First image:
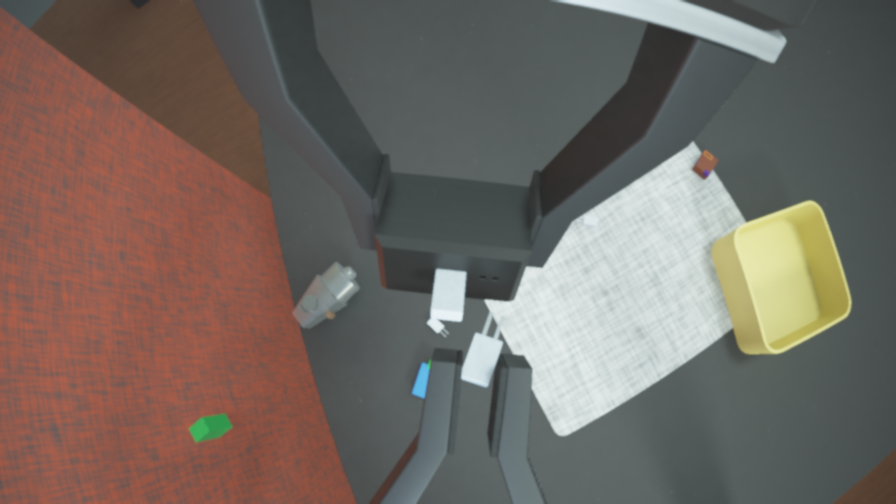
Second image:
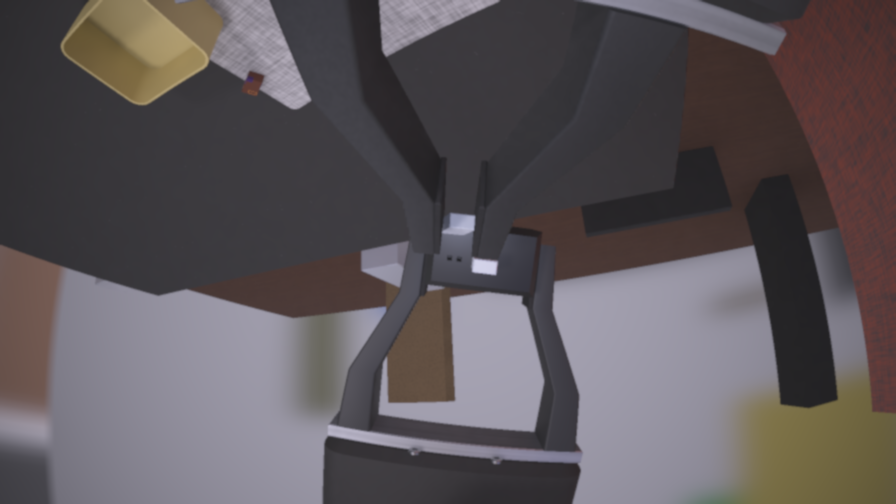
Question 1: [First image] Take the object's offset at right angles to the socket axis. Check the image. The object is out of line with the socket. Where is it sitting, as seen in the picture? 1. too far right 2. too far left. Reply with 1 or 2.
1
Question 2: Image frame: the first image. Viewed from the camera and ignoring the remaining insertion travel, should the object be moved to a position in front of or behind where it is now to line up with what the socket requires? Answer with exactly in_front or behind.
in_front
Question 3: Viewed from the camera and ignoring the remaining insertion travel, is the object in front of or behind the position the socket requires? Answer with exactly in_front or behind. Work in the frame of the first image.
behind
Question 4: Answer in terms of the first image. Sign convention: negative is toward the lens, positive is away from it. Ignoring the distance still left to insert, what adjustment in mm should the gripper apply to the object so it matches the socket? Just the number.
-10.5
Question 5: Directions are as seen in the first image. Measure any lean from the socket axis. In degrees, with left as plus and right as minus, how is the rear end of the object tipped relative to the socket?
+16.0°
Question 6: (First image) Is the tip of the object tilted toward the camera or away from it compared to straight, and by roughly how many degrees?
Toward the camera, 11.0°
